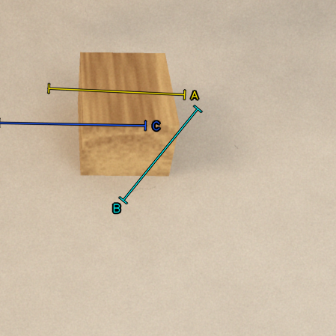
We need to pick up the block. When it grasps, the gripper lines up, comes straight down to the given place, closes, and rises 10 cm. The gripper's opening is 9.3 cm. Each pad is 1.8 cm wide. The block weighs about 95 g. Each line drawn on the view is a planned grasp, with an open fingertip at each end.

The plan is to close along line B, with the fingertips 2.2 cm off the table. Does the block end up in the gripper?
No
